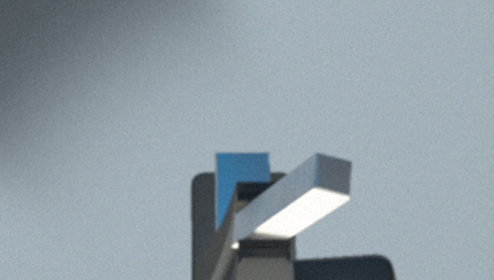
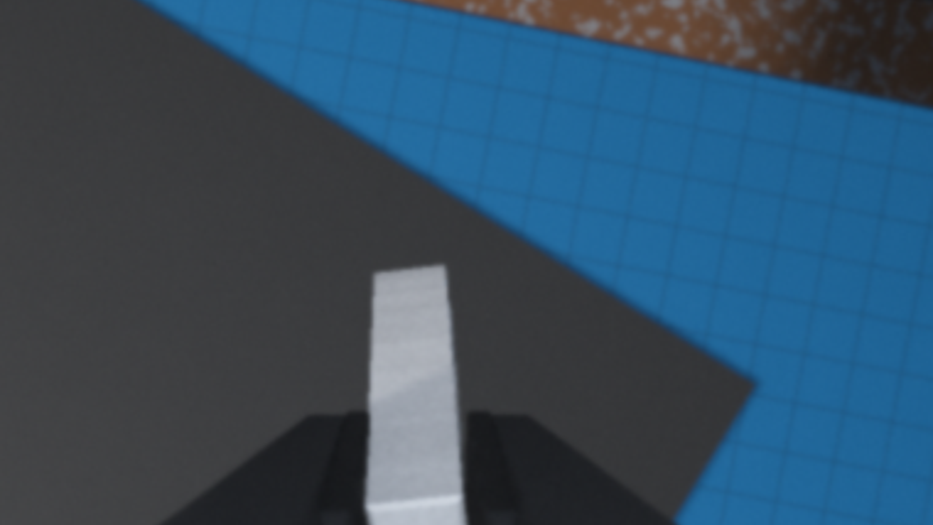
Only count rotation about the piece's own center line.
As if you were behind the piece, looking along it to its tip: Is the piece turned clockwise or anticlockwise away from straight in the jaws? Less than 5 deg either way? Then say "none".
anticlockwise

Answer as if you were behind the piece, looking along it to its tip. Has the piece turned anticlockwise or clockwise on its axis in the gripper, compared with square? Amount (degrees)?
7 deg anticlockwise

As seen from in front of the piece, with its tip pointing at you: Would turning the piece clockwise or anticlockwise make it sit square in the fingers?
anticlockwise

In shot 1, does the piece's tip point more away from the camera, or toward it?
toward
